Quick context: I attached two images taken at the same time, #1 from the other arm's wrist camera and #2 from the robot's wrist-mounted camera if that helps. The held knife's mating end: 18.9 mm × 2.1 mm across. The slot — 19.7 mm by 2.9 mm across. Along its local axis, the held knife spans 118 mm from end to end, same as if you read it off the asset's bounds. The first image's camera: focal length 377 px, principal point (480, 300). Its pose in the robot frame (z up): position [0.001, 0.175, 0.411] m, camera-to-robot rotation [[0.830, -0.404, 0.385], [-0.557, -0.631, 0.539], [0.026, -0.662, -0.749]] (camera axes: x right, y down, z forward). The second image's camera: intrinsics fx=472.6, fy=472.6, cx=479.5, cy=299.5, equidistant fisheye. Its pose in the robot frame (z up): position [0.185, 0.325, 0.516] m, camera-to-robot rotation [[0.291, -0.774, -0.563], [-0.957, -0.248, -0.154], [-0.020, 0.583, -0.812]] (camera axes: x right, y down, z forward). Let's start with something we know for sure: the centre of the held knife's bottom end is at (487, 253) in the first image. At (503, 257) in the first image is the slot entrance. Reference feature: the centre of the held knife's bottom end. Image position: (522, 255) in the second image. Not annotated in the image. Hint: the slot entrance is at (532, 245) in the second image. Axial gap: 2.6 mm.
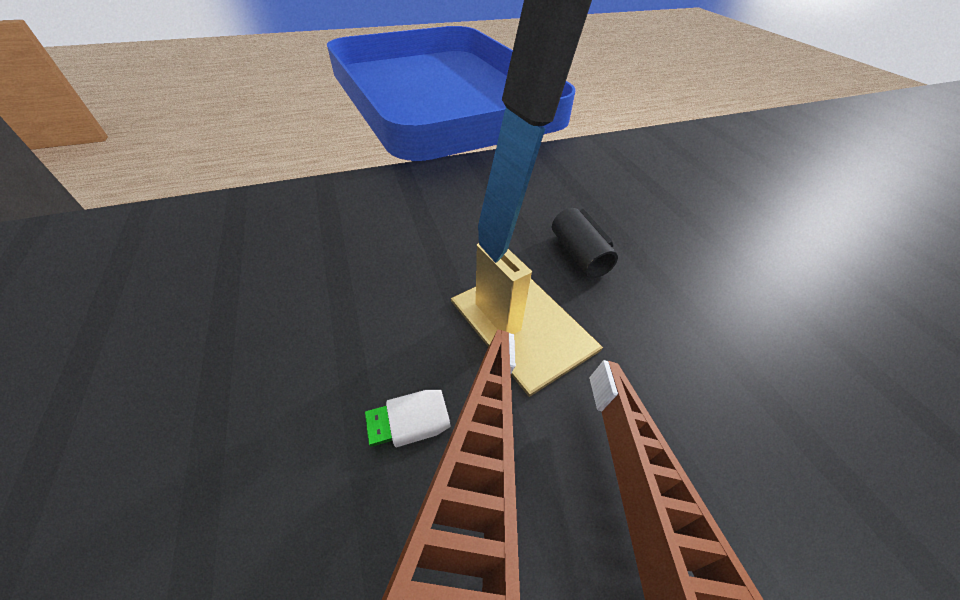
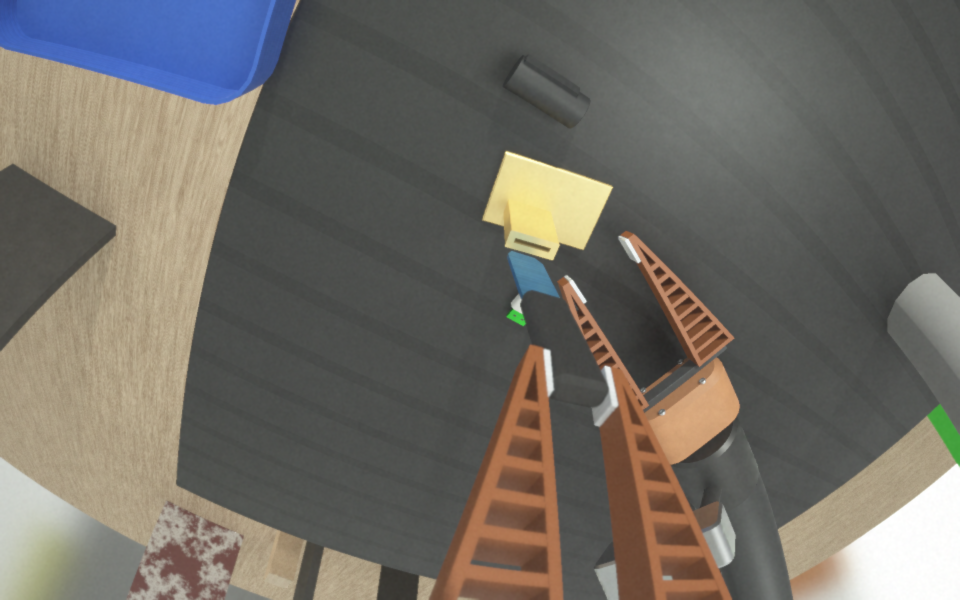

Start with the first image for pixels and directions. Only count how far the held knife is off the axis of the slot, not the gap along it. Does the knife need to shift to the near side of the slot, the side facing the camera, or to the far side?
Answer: far
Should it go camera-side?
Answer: No.
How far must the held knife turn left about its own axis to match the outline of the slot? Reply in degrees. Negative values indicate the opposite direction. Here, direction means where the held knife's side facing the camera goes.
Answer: -2.2
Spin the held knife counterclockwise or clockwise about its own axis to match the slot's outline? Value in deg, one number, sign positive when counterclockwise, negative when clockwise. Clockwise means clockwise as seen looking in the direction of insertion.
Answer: 2.2
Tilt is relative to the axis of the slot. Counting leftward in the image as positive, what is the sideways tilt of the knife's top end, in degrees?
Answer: -9.7°
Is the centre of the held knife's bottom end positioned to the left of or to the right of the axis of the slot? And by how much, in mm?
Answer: 6.7 mm left
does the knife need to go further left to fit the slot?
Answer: no
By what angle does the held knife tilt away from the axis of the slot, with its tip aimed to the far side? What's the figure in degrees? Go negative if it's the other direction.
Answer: -5.2
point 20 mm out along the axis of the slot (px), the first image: (507, 219)
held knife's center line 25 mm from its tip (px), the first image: (502, 201)
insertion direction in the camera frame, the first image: [-0.03, 0.66, 0.75]
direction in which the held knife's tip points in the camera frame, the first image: [-0.20, 0.70, 0.68]
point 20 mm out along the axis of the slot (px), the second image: (535, 265)
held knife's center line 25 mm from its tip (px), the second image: (530, 273)
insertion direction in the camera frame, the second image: [0.02, -0.58, 0.81]
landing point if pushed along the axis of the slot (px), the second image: (522, 252)
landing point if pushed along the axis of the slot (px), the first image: (487, 258)
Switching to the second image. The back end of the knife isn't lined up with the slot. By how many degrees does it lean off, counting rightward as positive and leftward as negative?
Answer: +6.5°
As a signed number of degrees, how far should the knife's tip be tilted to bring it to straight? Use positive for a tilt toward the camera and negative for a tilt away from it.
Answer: +8.9°
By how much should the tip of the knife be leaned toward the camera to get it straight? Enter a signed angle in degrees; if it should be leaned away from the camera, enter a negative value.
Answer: 8.9°
